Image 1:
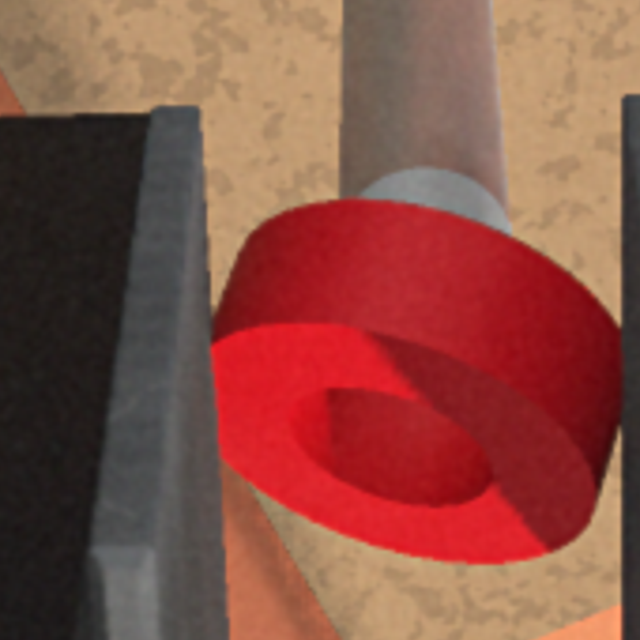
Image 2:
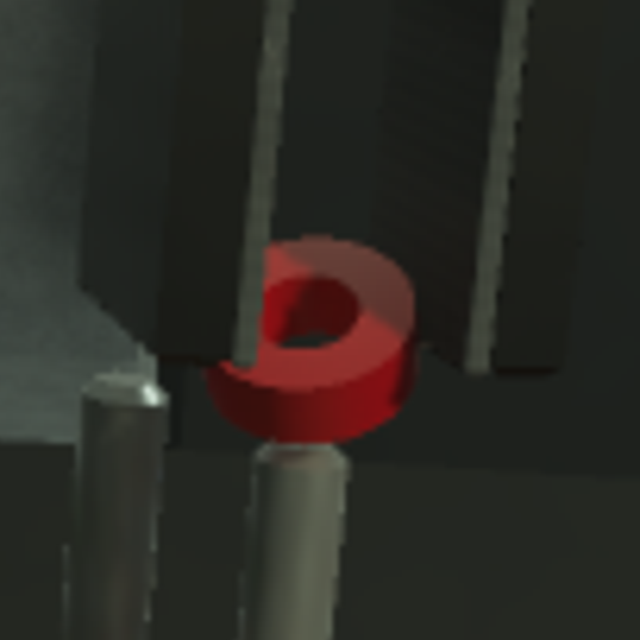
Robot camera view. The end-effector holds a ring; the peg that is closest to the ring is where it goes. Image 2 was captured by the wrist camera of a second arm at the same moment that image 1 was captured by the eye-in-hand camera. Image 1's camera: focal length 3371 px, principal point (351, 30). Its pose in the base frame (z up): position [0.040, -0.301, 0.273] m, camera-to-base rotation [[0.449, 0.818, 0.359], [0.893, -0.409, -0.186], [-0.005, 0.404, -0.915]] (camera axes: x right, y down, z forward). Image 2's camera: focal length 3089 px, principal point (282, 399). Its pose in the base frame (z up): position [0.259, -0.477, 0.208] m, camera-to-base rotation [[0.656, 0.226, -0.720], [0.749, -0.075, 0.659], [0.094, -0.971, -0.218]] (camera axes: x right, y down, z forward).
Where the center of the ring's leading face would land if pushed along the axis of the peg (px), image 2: (305, 442)
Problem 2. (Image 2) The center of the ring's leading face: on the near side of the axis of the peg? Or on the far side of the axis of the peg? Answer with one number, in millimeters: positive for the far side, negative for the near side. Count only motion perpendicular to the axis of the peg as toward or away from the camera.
0
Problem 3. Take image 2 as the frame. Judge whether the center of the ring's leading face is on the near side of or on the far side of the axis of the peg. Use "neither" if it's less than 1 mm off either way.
neither
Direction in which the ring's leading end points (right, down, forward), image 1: [0.30, -0.76, 0.58]
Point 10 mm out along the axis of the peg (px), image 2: (316, 308)
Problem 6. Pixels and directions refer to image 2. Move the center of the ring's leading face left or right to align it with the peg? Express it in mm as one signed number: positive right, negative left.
0
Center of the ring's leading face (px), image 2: (312, 370)
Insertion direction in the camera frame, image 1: [0.01, -0.40, 0.91]
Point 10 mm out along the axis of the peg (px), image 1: (429, 387)
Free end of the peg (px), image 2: (303, 442)
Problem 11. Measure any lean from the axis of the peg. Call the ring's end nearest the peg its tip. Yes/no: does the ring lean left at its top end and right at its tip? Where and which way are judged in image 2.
yes
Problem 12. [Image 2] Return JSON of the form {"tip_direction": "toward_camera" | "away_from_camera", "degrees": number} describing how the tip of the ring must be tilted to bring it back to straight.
{"tip_direction": "toward_camera", "degrees": 32.3}
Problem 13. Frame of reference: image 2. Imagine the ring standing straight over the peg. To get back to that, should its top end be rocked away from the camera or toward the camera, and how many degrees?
Away from the camera, 32.3 degrees.
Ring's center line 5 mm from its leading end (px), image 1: (396, 429)
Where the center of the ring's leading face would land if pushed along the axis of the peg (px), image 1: (432, 255)
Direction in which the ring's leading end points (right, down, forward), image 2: [0.09, 0.71, 0.70]
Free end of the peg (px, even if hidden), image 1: (425, 260)
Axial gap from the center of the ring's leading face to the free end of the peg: 5 mm
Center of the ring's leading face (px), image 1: (434, 320)
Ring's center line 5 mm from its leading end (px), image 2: (307, 320)
